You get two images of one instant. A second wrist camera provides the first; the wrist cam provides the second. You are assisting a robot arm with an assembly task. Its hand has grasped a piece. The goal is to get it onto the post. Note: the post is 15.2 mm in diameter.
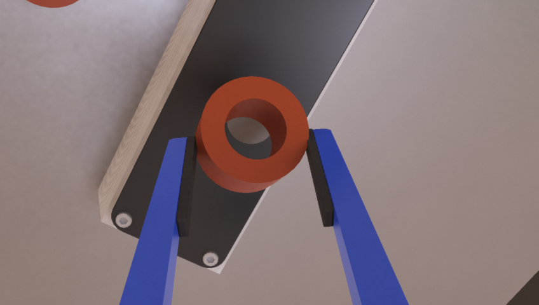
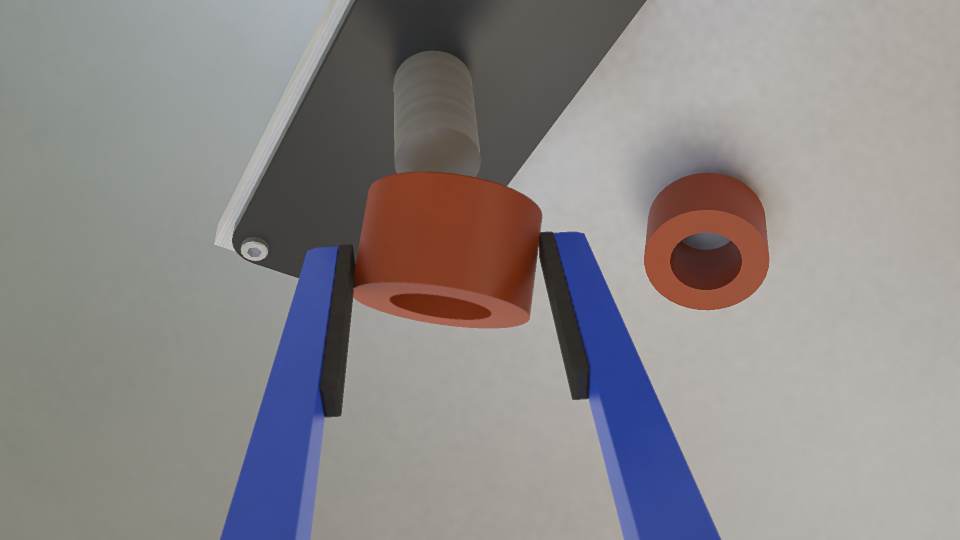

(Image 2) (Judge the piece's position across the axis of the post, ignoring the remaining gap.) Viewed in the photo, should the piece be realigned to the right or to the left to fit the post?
Left

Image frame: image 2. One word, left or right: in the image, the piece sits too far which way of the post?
right

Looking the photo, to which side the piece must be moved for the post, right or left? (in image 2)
Left

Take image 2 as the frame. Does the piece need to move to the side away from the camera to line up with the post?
Yes

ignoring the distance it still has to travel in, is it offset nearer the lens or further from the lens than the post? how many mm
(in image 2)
nearer the lens, 2.9 mm

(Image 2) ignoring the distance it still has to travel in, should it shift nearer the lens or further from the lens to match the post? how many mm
further from the lens, 2.9 mm

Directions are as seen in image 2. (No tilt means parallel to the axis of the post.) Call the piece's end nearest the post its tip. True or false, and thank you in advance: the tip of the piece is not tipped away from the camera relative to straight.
True

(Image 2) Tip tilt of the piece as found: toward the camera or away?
As found, the tip is tilted 30° toward the camera.

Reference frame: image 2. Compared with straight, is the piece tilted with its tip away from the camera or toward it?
It's tilted with its tip toward the camera.

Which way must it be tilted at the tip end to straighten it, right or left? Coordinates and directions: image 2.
left

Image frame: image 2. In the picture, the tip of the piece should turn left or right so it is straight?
left
